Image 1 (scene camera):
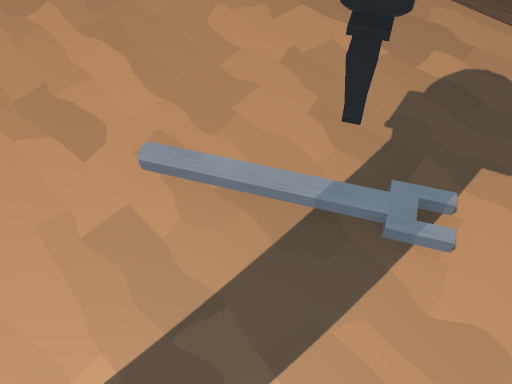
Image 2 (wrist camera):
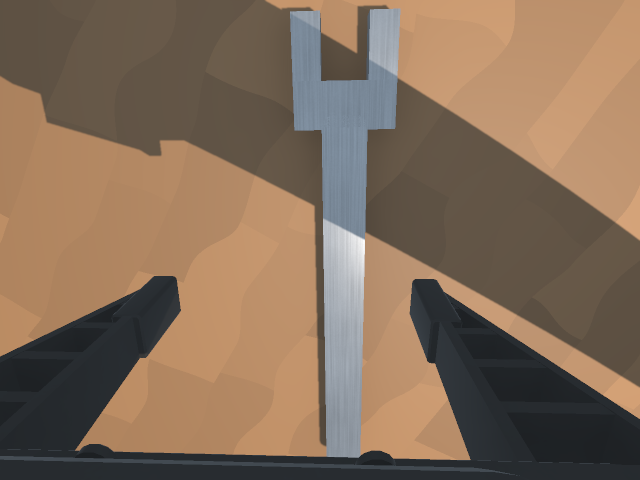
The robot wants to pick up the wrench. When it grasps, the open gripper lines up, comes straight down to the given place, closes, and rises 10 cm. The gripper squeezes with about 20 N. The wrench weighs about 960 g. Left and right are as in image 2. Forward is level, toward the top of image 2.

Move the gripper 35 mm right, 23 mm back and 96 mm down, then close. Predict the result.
The fingers miss it, and close on air.
